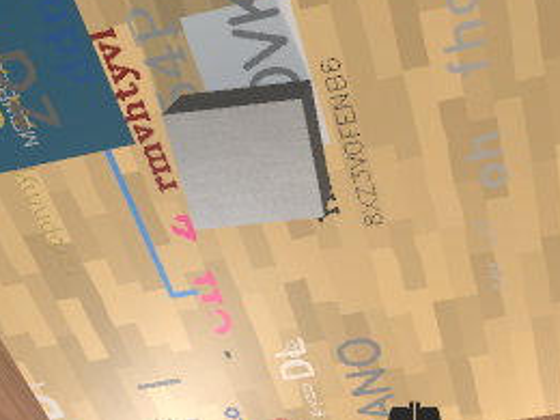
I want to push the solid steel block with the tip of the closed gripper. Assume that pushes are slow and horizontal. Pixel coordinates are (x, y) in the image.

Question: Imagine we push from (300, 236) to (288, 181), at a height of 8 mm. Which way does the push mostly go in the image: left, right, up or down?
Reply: up

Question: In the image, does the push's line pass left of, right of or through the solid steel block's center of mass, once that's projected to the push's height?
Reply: Right of it

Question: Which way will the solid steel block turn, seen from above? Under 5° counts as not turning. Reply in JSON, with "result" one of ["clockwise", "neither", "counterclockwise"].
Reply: {"result": "counterclockwise"}
